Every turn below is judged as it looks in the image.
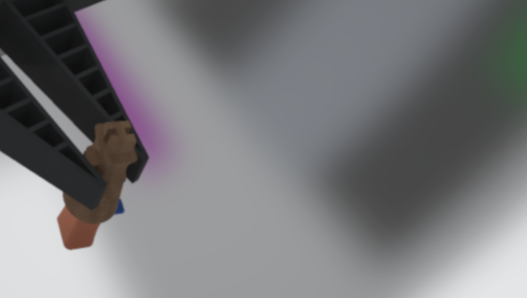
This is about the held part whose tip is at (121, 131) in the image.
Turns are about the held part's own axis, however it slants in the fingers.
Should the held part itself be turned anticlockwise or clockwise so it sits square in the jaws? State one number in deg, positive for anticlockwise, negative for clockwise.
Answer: 25
